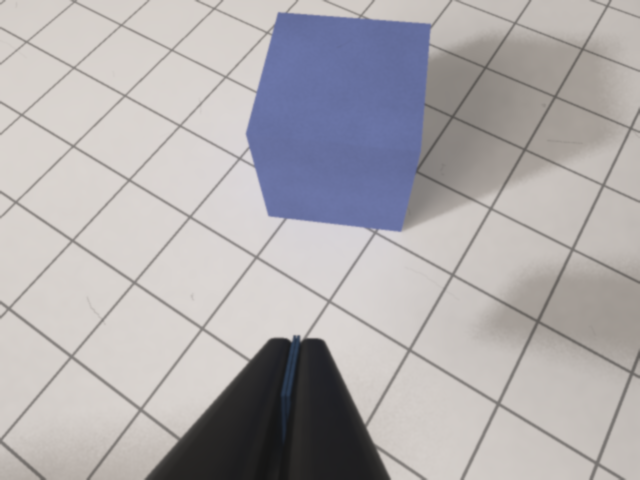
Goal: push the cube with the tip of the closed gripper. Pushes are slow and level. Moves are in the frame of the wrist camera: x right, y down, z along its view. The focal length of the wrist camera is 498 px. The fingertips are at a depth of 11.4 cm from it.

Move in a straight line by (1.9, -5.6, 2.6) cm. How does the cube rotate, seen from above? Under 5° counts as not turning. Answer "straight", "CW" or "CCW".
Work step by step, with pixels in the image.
The push goes from (297, 368) to (369, 147).
In the image, it goes mostly up.
The center of mass is at (342, 128). Projected to the push's height, it's at (343, 96).
The push's line passes right of the center of mass.
Pushing up, right of the center of mass, turns it counterclockwise.
Answer: CCW

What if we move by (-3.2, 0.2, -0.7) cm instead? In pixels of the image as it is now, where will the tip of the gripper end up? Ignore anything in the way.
(146, 386)

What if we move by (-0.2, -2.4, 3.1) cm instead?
(297, 256)

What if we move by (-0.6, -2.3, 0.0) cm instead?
(270, 266)

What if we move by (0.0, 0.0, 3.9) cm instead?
(303, 335)

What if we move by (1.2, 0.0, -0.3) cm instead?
(349, 371)

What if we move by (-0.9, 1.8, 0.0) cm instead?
(260, 447)

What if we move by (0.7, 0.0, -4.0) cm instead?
(333, 437)

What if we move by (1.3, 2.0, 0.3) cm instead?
(353, 448)
